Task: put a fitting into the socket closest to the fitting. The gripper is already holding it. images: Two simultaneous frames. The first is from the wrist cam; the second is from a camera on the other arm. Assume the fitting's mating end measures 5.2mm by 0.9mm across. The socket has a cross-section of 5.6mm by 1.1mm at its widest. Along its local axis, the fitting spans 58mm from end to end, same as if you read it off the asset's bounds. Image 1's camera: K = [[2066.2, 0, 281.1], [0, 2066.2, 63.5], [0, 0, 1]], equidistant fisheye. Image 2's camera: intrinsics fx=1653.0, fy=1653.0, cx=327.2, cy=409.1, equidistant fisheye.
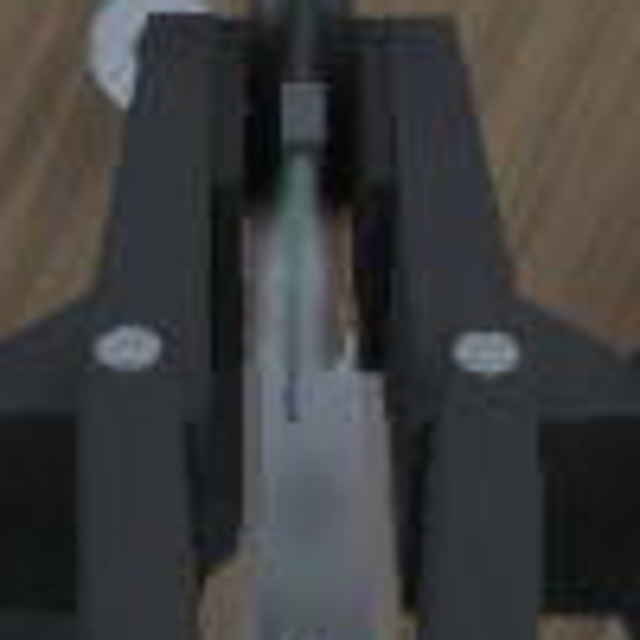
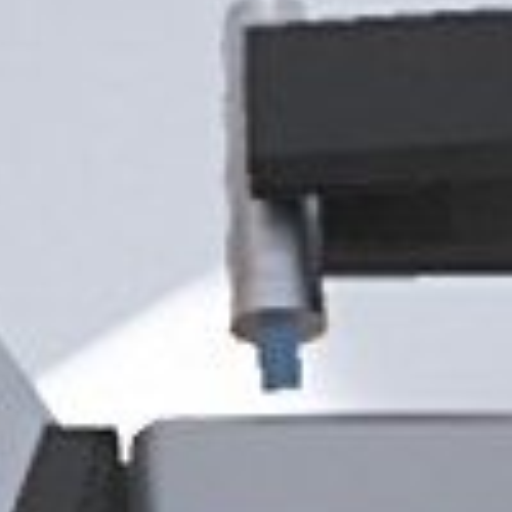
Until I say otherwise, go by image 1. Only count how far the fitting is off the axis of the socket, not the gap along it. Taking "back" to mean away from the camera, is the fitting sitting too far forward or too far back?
too far forward
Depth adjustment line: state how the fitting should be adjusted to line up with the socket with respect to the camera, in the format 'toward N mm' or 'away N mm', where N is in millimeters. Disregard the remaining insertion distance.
away 4.0 mm
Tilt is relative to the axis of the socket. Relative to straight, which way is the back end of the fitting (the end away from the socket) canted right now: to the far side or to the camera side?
Far side
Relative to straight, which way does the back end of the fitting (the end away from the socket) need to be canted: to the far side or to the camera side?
Camera side
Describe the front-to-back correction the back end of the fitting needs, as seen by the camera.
Leaning toward the camera
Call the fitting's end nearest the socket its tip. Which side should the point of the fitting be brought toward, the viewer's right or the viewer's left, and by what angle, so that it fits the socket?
The viewer's right, 4°
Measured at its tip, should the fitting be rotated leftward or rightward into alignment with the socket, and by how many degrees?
Rightward, 4°
